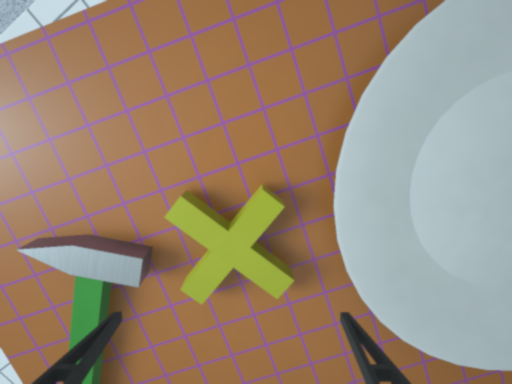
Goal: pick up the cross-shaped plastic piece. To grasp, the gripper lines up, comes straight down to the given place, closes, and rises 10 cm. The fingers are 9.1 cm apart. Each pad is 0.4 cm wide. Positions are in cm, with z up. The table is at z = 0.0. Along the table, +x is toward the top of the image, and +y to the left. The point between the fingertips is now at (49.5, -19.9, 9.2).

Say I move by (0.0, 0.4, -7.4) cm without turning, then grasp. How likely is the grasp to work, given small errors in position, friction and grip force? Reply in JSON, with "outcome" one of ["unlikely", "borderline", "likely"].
{"outcome": "borderline"}

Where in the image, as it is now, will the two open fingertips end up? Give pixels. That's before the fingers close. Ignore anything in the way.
(164, 246) and (304, 246)

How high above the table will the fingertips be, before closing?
1.8 cm

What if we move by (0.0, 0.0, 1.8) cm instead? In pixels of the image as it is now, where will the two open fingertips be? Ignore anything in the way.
(101, 347) and (354, 347)

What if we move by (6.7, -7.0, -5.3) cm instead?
(282, 143) and (451, 144)

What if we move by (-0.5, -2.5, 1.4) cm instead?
(174, 349) and (415, 349)

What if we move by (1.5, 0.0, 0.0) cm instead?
(118, 282) and (342, 282)

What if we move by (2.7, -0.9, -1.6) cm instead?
(152, 240) and (354, 241)

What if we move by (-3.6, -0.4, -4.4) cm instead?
(166, 323) and (322, 323)

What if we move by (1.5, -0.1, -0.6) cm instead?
(127, 275) and (340, 276)
